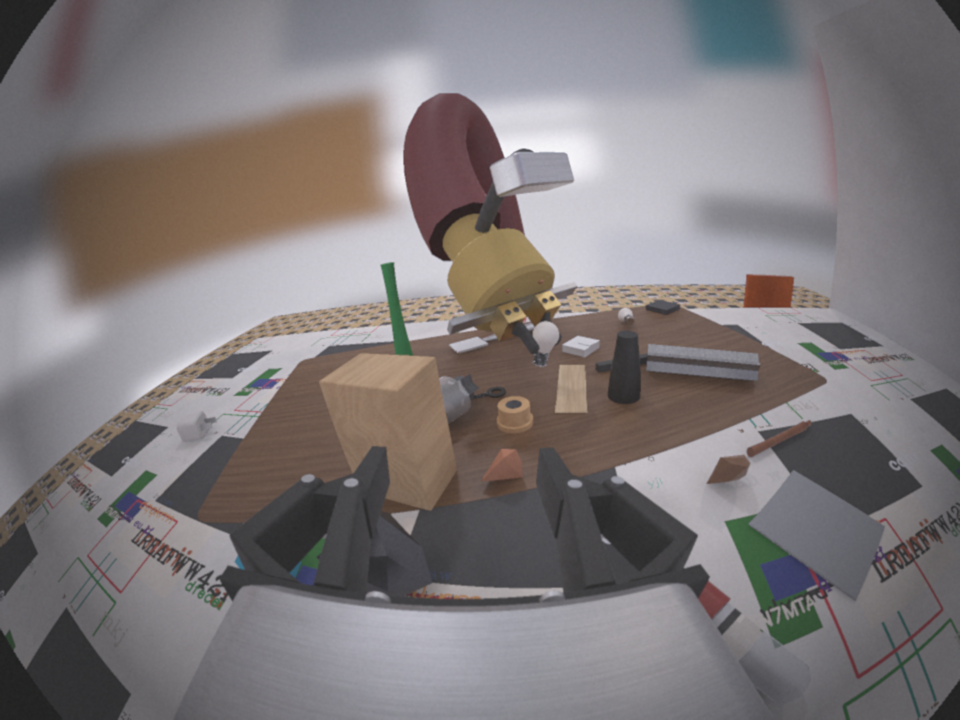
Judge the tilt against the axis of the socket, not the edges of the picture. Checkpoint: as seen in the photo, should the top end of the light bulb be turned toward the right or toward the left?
left

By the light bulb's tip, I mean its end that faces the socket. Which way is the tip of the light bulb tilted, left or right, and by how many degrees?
Left, 15 degrees

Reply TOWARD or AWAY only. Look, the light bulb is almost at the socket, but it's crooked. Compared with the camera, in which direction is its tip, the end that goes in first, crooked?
TOWARD

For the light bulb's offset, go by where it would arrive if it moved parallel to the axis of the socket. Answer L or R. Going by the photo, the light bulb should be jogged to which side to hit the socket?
L

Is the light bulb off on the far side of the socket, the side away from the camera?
Yes

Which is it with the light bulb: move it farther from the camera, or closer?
Move it closer to the camera, 26.8 mm.

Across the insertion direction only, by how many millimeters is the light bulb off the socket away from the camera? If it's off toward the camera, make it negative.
+26.8 mm
